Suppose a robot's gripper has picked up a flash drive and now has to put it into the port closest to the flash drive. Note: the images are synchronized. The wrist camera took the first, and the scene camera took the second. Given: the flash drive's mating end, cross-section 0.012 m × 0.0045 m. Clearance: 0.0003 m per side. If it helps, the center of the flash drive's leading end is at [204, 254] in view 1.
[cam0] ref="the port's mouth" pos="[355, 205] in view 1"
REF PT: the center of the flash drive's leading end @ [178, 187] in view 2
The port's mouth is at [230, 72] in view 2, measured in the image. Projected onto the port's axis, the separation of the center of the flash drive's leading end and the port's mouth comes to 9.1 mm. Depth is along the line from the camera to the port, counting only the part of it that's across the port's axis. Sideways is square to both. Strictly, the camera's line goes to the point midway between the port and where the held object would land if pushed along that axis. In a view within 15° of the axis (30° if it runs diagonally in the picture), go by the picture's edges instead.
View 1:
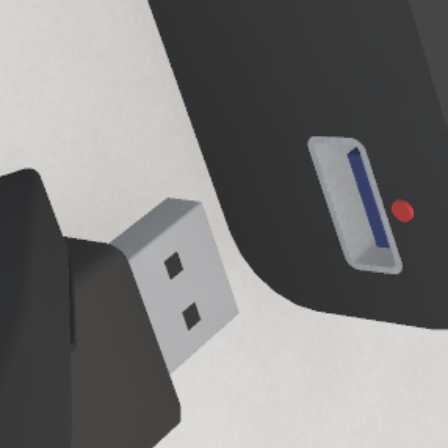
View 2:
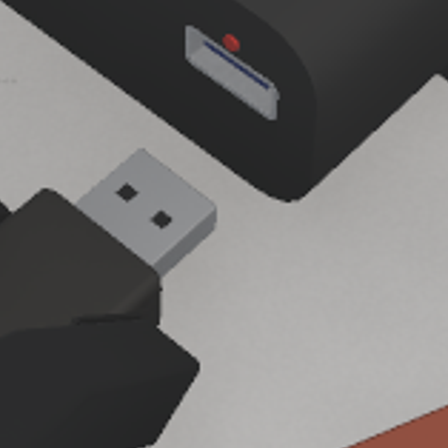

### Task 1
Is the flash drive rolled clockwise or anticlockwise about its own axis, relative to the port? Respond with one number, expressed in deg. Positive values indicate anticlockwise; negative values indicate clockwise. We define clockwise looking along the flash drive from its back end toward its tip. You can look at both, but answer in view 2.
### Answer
-1

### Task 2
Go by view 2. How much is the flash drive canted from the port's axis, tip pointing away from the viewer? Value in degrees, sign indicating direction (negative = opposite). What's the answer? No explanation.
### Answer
0

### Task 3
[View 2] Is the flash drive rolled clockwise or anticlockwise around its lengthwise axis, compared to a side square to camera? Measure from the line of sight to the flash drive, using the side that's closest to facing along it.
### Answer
anticlockwise

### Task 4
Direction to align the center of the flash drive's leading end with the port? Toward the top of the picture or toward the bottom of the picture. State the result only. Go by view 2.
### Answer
up

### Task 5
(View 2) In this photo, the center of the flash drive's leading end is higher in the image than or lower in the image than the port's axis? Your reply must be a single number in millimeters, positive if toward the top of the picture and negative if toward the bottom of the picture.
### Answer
-5.9

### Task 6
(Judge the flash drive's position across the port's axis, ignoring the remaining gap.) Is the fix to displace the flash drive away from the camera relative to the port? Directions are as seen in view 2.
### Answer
No

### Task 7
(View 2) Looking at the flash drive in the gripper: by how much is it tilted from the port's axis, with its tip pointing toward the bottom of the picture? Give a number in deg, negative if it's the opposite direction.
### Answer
0
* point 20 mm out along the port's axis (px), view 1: [217, 327]
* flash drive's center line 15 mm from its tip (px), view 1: [95, 345]
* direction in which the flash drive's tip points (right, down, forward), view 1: [0.67, -0.45, 0.59]
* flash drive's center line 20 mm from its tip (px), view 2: [51, 299]
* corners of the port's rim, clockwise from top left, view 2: [190, 28], [273, 88], [271, 117], [189, 58]
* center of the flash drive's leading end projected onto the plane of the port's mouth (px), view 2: [233, 139]
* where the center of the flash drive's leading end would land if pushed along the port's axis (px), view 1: [264, 204]
